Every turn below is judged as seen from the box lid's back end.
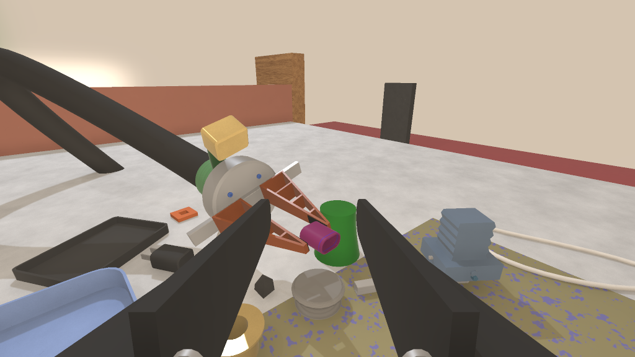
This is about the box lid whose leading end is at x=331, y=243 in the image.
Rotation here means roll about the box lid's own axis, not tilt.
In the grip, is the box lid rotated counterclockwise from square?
yes

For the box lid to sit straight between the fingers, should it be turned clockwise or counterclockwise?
clockwise
